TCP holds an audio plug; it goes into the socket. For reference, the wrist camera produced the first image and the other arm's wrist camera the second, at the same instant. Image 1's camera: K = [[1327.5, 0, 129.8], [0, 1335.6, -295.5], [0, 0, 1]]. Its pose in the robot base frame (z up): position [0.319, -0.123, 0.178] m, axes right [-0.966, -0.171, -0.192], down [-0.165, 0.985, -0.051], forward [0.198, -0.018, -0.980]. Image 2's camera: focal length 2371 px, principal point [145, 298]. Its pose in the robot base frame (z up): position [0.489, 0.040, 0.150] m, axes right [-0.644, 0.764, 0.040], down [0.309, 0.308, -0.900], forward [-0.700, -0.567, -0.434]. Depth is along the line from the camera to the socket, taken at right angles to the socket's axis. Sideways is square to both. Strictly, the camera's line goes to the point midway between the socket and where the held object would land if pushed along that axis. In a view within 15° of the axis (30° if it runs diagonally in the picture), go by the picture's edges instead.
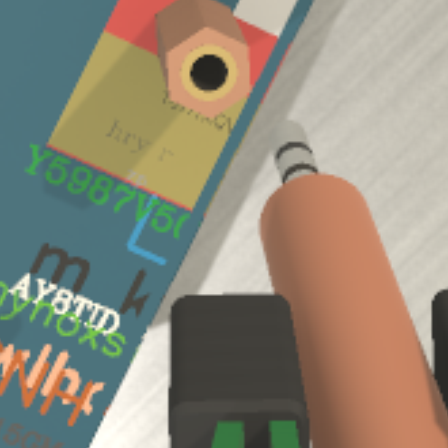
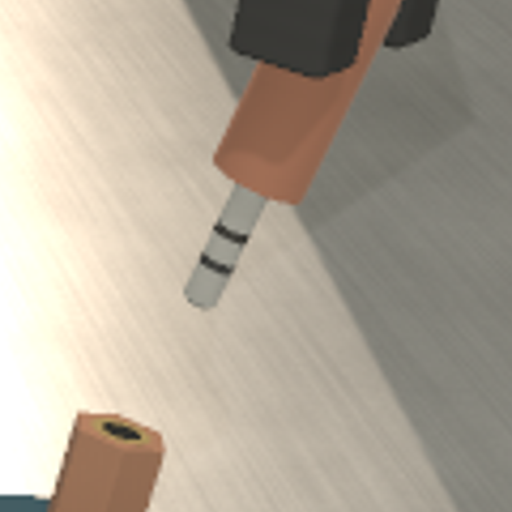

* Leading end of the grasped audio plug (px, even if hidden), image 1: [286, 133]
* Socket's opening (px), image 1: [208, 72]
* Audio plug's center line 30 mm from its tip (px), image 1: [356, 357]
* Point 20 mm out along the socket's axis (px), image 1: [237, 151]
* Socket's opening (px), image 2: [121, 431]
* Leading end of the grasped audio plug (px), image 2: [197, 302]
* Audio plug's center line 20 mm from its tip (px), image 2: [284, 124]
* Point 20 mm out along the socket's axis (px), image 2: [179, 241]
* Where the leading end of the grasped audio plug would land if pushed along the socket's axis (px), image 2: [158, 427]
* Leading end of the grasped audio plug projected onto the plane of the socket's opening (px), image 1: [262, 82]

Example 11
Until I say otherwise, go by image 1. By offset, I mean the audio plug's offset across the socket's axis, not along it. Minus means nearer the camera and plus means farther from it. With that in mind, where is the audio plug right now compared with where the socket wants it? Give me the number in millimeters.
+3.3 mm

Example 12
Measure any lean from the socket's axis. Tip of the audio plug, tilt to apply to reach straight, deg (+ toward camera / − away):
-8°

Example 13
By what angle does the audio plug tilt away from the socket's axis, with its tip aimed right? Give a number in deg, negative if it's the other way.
4

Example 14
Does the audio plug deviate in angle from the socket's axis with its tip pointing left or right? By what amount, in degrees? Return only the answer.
Right, 4°
